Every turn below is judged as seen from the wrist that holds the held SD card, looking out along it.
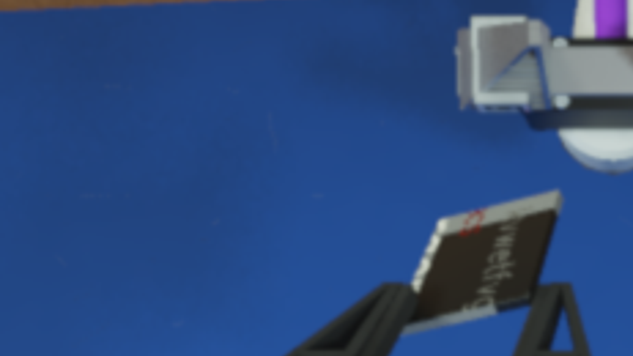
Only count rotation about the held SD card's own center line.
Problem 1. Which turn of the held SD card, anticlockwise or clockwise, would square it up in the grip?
Clockwise
